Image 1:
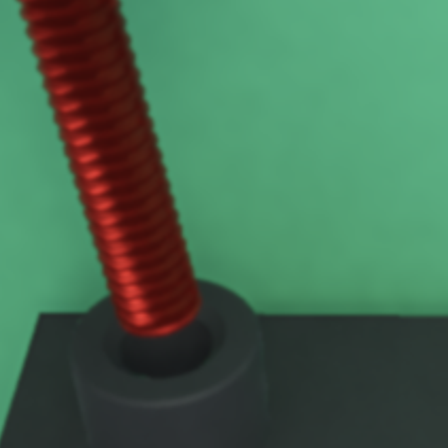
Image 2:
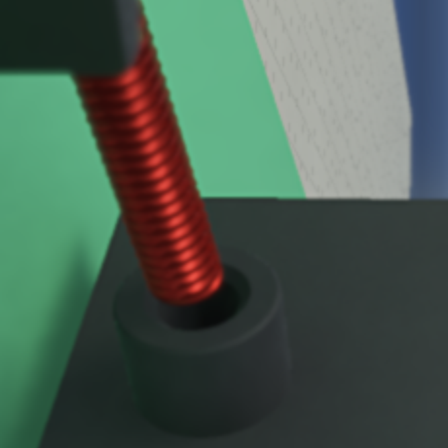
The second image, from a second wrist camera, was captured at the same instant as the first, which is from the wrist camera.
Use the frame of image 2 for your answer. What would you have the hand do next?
Swing the gripped part's tail end 5° right and 5° to the far side, pivoting on its tip. Shift the gripped part 0.8 mm right. Then guide it straight in.
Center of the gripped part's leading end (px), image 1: [160, 312]
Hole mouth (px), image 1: [164, 335]
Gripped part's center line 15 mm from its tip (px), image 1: [120, 175]
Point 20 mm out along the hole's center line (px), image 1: [135, 160]
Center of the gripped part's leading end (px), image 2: [186, 280]
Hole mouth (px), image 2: [197, 294]
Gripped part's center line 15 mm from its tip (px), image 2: [150, 173]
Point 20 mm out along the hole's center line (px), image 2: [168, 136]
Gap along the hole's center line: 2.2 mm
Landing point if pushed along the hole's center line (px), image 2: [189, 296]
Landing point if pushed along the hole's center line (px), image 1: [163, 329]
